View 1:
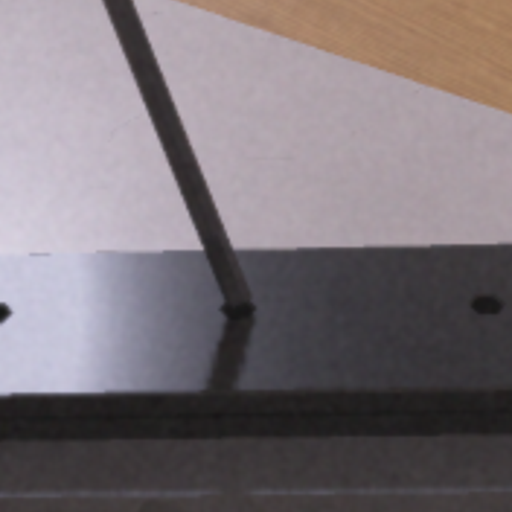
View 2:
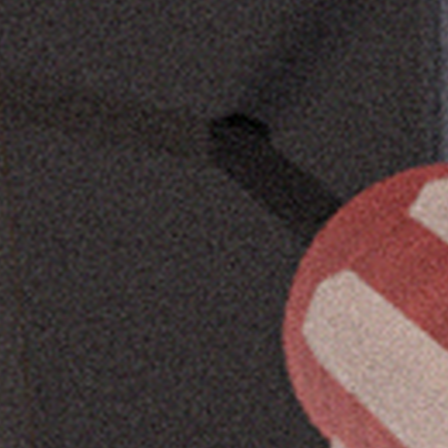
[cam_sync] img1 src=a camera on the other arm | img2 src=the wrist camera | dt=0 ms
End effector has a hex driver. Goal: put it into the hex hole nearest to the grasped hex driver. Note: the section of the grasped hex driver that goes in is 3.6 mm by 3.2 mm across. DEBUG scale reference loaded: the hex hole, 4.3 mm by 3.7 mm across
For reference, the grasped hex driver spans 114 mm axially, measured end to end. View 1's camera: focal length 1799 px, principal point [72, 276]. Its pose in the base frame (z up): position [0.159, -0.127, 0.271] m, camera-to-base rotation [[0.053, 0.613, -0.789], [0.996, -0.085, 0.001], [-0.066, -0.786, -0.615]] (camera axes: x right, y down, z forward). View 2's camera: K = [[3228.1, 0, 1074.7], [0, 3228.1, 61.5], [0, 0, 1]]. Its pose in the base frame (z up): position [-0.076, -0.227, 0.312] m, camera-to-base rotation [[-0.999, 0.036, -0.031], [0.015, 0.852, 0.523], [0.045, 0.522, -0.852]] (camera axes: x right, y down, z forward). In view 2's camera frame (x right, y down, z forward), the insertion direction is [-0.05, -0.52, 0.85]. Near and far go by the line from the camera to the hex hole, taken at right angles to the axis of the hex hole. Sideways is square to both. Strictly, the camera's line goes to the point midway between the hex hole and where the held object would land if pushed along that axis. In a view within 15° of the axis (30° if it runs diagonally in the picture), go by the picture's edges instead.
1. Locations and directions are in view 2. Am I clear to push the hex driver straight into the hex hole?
No. Swing the hex driver's rear end 16° left and 28° farther from the camera, pivoting on its tip. Then guide it straight in.
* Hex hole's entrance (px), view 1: [238, 308]
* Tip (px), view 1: [240, 303]
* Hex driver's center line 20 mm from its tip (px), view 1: [183, 163]
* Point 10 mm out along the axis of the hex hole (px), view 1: [237, 248]
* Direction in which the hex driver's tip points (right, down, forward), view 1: [0.38, 0.90, 0.19]
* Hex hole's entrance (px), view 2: [238, 139]
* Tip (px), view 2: [235, 149]
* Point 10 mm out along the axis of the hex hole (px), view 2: [212, 219]
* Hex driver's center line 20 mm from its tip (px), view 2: [308, 209]
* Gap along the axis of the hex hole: 1.0 mm
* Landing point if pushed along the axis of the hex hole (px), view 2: [238, 142]
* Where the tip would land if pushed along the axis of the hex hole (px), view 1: [240, 308]
